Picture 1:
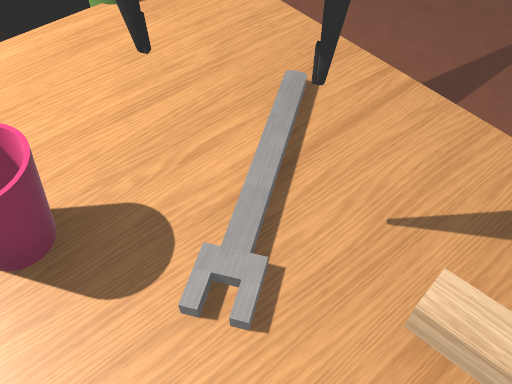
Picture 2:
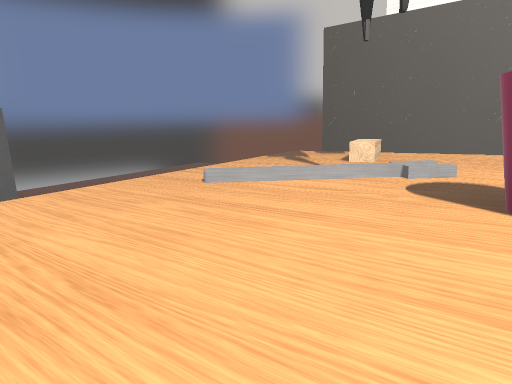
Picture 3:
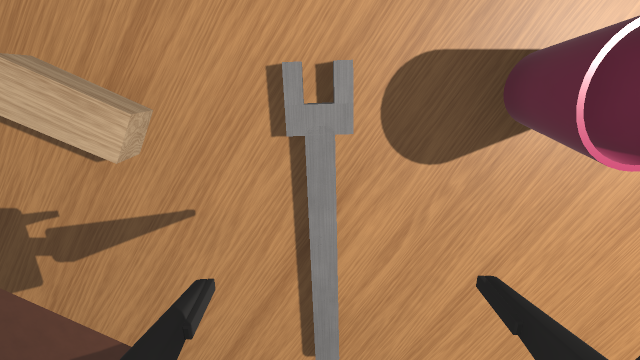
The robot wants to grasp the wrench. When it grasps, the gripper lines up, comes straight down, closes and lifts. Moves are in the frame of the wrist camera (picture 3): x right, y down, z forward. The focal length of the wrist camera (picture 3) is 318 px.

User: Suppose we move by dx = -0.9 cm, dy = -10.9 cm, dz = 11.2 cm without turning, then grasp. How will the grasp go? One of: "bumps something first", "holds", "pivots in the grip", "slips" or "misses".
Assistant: pivots in the grip

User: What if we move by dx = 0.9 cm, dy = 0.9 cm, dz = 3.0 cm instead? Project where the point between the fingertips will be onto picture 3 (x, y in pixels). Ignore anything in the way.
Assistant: (360, 279)

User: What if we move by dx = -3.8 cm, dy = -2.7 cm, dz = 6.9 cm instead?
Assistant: (267, 193)

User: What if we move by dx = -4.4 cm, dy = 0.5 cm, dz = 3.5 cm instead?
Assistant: (242, 269)

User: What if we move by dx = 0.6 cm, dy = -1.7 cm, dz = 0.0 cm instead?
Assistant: (364, 231)
